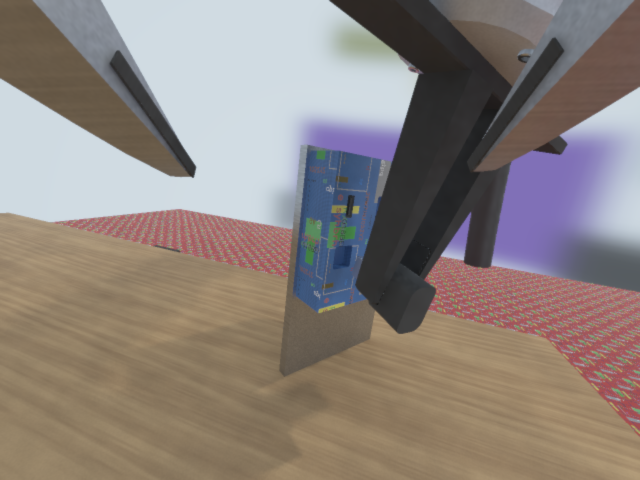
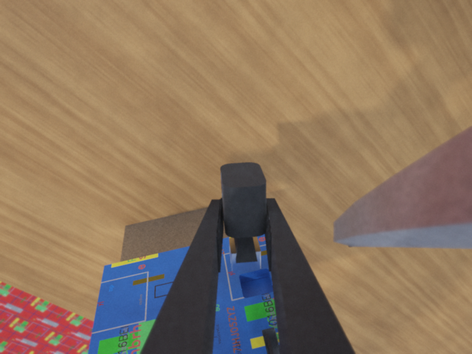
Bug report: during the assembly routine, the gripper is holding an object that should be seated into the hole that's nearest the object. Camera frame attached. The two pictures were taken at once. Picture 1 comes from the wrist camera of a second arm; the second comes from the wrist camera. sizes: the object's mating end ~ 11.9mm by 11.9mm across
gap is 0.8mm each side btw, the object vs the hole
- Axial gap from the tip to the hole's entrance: 12.8 mm
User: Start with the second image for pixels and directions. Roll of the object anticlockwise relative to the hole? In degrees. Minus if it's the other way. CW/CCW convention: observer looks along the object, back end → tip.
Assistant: -2
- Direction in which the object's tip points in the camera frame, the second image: [0.03, 0.92, 0.39]
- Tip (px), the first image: (362, 264)
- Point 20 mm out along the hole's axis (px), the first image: (368, 269)
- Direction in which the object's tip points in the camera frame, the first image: [-0.46, -0.42, 0.78]
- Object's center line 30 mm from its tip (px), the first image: (400, 297)
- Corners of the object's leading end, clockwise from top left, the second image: (230, 256), (256, 253), (260, 269), (232, 272)
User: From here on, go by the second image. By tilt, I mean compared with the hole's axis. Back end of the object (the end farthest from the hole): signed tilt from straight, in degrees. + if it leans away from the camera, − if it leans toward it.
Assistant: 10°
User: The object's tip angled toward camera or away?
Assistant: toward
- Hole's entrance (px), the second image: (256, 282)
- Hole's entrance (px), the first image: (342, 257)
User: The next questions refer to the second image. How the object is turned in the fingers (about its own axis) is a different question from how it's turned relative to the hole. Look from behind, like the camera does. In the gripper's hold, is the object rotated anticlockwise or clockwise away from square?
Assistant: It's rotated anticlockwise by 6 degrees.
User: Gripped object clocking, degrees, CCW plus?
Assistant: +6°
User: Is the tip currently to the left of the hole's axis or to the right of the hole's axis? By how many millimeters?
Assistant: Left, 3.0 mm
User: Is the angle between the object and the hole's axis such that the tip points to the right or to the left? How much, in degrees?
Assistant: Left, 8°
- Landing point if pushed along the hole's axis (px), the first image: (346, 257)
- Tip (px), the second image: (244, 262)
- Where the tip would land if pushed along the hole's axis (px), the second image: (249, 283)
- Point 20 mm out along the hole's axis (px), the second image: (249, 249)
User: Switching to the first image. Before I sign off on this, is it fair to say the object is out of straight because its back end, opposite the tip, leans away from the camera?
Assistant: No
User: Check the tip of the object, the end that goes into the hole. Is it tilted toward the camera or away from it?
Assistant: Away from it
